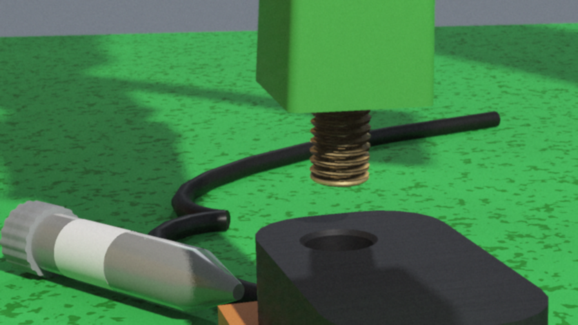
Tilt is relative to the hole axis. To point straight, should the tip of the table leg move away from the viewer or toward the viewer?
toward

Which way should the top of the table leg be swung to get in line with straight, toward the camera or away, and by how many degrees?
Away from the camera, 4.0°

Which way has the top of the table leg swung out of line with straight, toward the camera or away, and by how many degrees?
Toward the camera, 4.0°

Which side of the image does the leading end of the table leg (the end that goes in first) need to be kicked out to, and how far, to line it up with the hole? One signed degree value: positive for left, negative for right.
-2.7°

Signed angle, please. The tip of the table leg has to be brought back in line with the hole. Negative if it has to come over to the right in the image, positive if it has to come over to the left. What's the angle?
-2.7°

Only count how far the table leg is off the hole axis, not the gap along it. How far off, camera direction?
6 mm too far from the camera.
